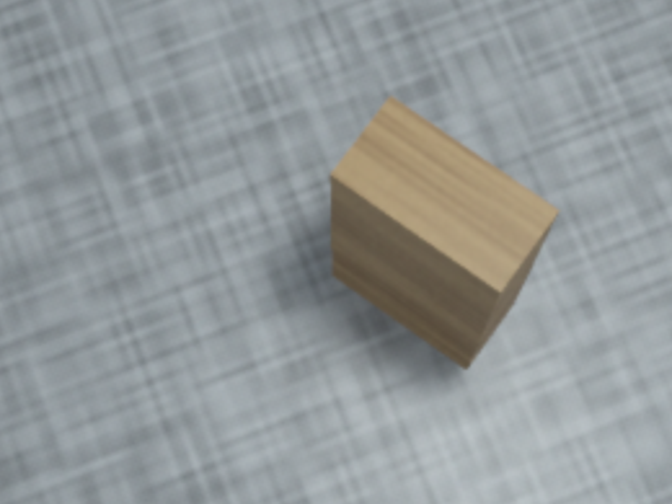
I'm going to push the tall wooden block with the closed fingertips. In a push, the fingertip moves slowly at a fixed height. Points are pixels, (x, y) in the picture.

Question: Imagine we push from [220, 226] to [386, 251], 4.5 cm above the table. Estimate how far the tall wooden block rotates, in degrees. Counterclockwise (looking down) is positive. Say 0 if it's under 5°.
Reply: 0

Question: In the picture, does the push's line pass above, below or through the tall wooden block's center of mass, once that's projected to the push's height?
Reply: Through it

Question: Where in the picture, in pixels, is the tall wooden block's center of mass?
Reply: [432, 246]

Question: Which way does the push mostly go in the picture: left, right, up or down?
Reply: right
